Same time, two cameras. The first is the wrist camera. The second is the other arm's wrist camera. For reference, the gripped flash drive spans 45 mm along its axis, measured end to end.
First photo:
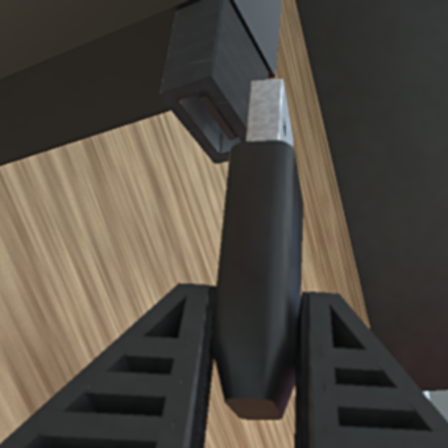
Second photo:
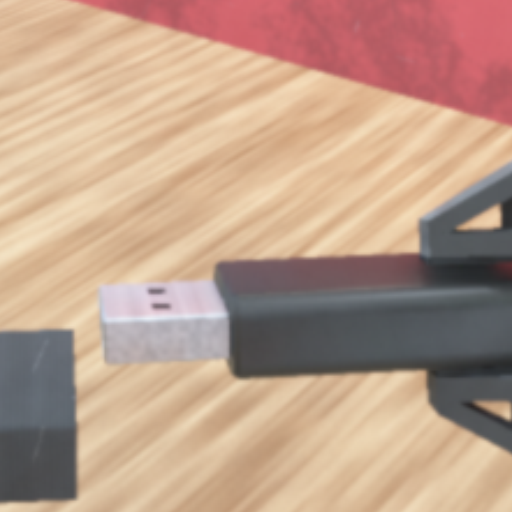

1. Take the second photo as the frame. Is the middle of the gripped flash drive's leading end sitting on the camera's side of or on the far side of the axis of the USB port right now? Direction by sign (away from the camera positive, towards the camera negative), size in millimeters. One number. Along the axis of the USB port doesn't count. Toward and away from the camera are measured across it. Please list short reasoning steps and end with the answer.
The second photo: tip at (101, 323), USB port at (75, 410)
The first photo: tip at (273, 111), USB port at (213, 124)
Let g be the gap along the axis, d the offset away from the second photo's camera, and s the offset downward in the second photo
s ≈ -8.5 mm
In the second photo it looks 2.7 mm out along the axis: 1.0 g - 0.01 d = 2.7
In the first photo it looks -3.5 mm out along the axis: 0.73 g + 0.68 d + 0.01 s = -3.5
Solving: g = 2.6 mm, d = -7.8 mm
So: -7.8

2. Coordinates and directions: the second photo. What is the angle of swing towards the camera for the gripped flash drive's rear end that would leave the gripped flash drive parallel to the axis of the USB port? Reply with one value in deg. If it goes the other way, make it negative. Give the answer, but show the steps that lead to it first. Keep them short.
Tip at (101, 323)
30 mm back along its center line: (403, 309)
If it were straight, that would be at (403, 314)
The difference has a component of 0.0 px away from the camera
At about 2.61 px/mm, that's 0.0 / 2.61 = 0.0 mm
Its rear end leans asin(0.0 / 30) = 0° that way
So: 0

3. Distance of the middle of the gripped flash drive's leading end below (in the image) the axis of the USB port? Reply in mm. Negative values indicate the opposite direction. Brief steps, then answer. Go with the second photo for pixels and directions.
Tip at (101, 323), USB port at (75, 410)
Gap along the axis ≈ 2.6 mm
Pushed straight in, it lands at (74, 324)
Its miss has a component of 86.6 px up in the image
Scale that way ≈ 10.2 px/mm
Offset = 86.6 / 10.2 = 8.5 mm
So: -8.5

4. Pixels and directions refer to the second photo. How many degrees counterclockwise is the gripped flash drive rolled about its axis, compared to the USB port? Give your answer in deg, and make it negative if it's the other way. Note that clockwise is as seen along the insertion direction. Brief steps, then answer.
Across its tip, its midline runs from (100, 301) to (101, 345)
Matched to the USB port, that would run from (100, 303) to (101, 342)
So it's rolled about 16° clockwise
So: -16

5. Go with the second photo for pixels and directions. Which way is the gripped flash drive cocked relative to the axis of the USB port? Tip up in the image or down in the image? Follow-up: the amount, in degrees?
down, 1 degree

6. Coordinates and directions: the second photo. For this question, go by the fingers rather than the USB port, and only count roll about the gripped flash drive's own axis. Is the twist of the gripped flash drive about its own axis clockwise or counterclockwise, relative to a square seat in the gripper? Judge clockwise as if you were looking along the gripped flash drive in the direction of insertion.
counterclockwise
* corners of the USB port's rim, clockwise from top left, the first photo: (177, 100), (206, 91), (245, 146), (219, 153)
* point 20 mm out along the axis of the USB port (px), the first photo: (198, 231)
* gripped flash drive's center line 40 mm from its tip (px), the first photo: (257, 371)
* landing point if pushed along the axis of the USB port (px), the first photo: (274, 98)

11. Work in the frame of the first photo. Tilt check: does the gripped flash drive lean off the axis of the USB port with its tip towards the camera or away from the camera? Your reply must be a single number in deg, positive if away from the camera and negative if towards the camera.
0
